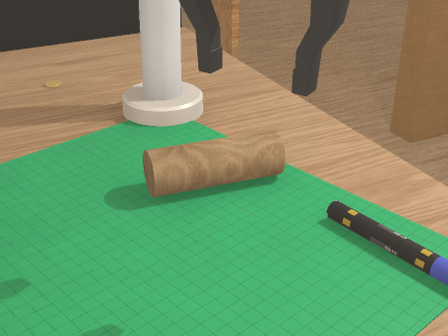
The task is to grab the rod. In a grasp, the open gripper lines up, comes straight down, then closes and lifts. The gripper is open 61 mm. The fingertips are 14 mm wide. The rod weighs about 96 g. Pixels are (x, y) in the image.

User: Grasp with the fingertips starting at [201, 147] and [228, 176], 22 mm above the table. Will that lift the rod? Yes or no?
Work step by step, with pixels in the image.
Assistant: Way in: clear.
The fingers overlap it by 19 mm from their tips.
Width at the pads: 41 mm
Once gripped, the pads press on it about 5° from head-on.
Weight: about 96 g
Center of mass: [214, 162], 0 mm horizontally from the middle of where it's gripped
The pads can hold that.
Answer: Yes
